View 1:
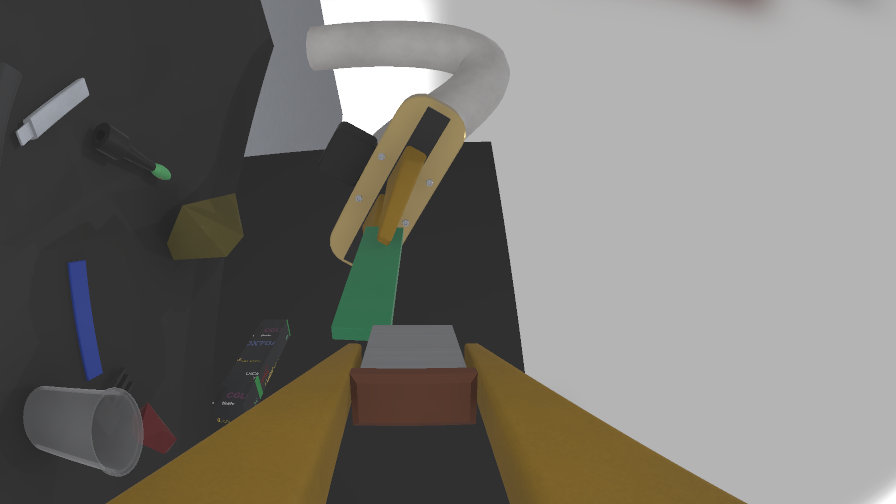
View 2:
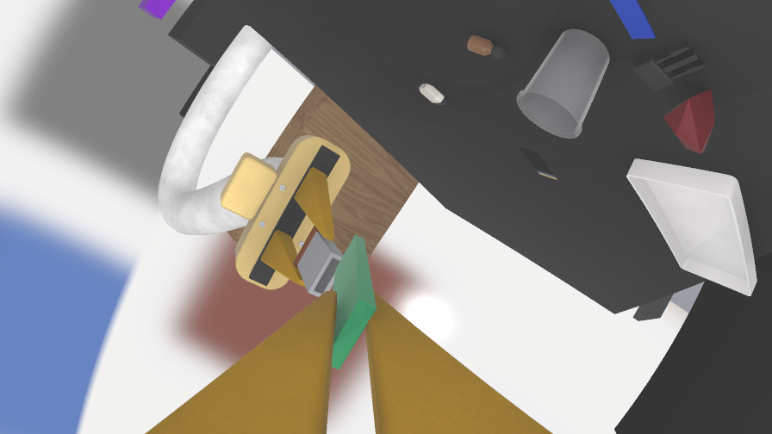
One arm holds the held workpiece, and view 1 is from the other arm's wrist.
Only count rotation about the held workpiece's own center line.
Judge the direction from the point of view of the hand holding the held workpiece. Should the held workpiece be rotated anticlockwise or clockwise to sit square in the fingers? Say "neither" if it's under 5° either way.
anticlockwise
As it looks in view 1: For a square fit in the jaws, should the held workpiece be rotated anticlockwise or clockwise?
clockwise
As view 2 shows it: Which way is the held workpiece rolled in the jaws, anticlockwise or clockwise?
clockwise
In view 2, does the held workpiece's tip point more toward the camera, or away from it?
away
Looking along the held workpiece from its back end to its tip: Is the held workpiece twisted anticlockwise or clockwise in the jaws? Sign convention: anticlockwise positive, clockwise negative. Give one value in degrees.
-27.7
